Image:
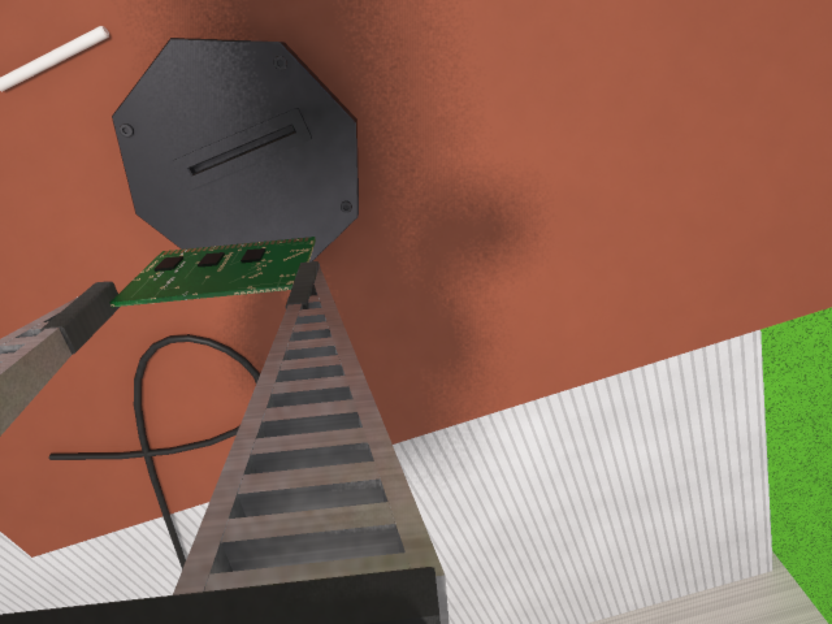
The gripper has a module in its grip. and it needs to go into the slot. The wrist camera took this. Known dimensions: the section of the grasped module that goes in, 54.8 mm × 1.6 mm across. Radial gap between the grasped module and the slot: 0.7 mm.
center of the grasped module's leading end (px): (239, 245)
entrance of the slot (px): (241, 150)
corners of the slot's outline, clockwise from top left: (188, 169), (291, 125), (294, 131), (191, 174)
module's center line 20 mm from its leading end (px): (224, 268)
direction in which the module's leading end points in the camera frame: [-0.07, -0.48, 0.87]
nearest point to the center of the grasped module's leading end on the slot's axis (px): (182, 197)
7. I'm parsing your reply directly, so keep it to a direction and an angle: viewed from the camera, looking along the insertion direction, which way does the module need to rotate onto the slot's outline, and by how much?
counterclockwise 16°
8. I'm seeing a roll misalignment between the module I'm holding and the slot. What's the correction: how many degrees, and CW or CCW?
16° CCW
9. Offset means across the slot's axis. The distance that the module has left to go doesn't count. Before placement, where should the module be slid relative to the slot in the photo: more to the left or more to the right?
It should be slid more to the left.
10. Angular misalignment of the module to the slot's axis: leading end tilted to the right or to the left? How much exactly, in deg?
0°
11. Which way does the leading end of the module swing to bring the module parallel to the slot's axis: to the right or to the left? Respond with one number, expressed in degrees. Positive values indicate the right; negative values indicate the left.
0
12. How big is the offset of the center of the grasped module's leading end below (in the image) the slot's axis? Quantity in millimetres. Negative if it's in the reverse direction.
18
